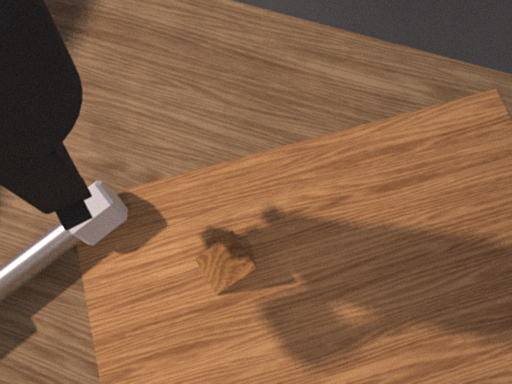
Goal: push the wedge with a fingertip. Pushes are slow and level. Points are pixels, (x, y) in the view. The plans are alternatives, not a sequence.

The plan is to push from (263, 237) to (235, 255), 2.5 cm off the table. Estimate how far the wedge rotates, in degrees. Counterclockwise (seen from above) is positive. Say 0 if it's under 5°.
0

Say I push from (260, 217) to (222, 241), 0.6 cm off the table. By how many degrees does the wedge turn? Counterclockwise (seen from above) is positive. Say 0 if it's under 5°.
32

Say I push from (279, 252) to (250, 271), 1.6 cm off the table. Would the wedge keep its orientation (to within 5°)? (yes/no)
no

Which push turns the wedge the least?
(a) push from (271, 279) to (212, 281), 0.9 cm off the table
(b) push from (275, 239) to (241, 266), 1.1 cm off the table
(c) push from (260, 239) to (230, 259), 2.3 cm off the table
(c)

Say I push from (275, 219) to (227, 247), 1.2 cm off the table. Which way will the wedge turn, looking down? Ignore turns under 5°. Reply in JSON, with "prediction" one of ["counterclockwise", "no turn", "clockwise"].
{"prediction": "counterclockwise"}
